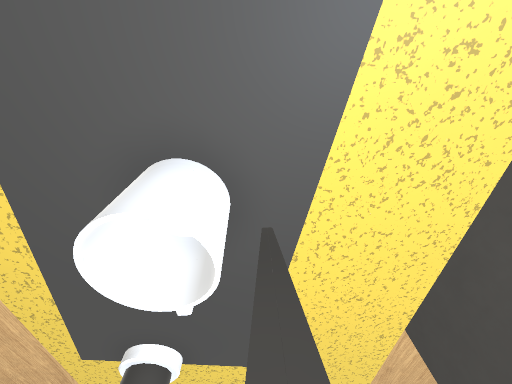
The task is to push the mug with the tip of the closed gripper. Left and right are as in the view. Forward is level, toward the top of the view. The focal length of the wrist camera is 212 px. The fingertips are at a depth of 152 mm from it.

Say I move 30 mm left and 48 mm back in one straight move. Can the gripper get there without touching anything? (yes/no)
yes

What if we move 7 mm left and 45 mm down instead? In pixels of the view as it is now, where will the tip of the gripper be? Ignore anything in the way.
[255, 197]

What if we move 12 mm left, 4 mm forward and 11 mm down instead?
[250, 215]
